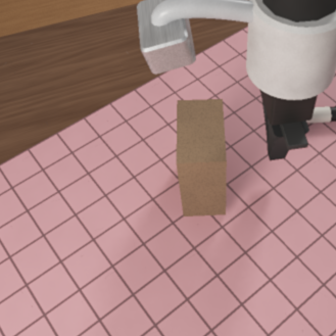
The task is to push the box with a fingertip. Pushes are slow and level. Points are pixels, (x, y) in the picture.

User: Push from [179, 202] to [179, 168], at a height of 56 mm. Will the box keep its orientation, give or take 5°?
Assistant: No
